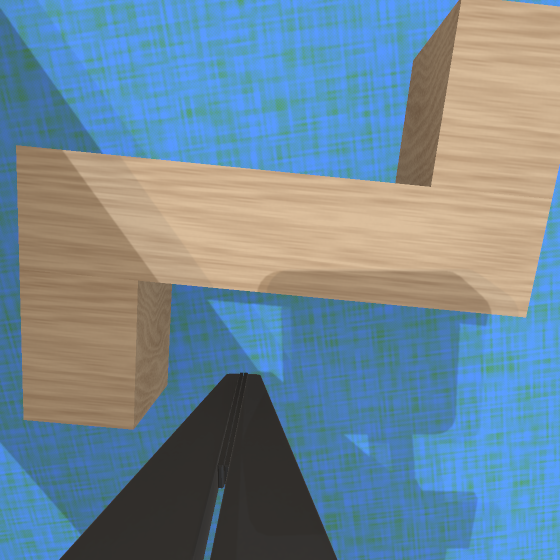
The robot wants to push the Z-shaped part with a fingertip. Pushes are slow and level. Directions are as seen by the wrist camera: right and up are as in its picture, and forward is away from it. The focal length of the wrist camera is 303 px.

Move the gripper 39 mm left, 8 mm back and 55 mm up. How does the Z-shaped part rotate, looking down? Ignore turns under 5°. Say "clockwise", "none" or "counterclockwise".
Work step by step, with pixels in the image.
The push goes from [244, 380] to [104, 197].
In the image, it goes mostly up.
The center of mass is at [281, 234].
The push's line passes left of the center of mass.
Pushing up, left of the center of mass, turns it clockwise.
Answer: clockwise
